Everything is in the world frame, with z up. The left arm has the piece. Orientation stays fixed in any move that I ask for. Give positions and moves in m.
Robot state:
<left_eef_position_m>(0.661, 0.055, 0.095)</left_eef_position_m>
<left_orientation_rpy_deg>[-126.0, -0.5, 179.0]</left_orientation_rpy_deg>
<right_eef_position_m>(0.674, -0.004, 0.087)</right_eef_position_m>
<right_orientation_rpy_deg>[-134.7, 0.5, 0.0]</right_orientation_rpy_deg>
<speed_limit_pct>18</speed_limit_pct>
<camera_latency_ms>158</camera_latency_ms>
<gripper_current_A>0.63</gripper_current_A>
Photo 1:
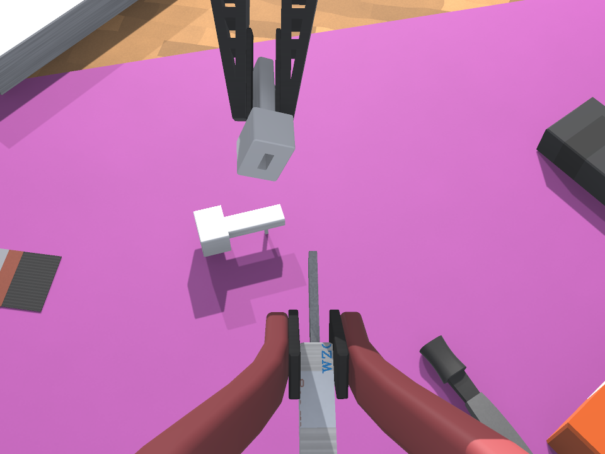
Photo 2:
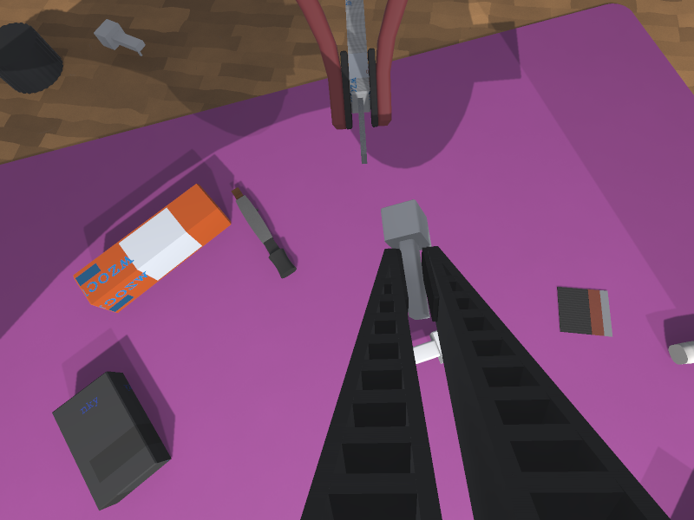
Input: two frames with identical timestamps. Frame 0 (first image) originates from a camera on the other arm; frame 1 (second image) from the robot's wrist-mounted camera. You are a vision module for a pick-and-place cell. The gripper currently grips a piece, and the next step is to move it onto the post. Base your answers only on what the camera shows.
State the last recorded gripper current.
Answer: 0.63 A
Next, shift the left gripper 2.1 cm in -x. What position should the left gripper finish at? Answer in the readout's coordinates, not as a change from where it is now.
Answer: (0.640, 0.055, 0.095)
